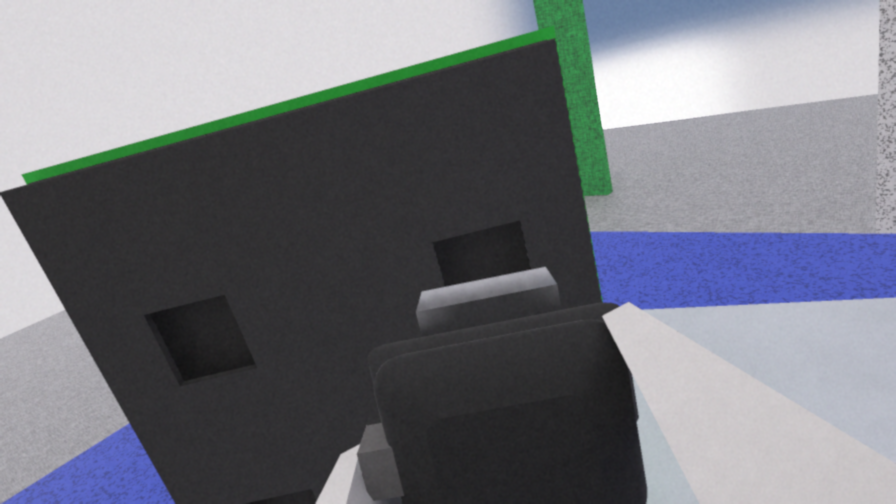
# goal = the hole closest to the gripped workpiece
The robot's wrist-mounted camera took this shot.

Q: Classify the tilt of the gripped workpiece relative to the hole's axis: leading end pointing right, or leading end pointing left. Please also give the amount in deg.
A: 0 degrees
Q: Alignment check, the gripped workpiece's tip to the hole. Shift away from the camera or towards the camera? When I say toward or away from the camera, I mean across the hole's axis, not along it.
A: Away
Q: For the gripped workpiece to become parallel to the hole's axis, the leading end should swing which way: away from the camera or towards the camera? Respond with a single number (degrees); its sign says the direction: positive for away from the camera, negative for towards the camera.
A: -9
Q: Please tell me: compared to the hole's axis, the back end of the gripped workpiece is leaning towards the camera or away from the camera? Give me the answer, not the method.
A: Towards
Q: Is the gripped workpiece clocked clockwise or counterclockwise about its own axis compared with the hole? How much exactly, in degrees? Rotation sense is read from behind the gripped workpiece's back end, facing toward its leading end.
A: Clockwise, 2 degrees
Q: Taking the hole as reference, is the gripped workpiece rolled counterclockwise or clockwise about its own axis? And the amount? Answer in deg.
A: Clockwise, 2 degrees
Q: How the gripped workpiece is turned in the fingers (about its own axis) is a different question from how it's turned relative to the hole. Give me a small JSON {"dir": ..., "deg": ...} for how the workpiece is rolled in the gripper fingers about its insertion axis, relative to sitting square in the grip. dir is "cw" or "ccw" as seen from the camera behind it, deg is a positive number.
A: {"dir": "cw", "deg": 20}
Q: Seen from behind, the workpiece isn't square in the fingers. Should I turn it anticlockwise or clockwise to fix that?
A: anticlockwise
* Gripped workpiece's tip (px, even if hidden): (494, 335)
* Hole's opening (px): (486, 272)
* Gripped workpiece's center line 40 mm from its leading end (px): (515, 458)
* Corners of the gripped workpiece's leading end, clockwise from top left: (425, 292), (542, 269), (562, 378), (450, 398)
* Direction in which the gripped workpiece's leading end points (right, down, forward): [0.03, -0.19, 0.98]
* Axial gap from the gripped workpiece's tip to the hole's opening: 40 mm
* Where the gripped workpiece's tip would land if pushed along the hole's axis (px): (480, 259)
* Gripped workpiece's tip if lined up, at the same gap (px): (502, 352)
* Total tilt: 9 degrees
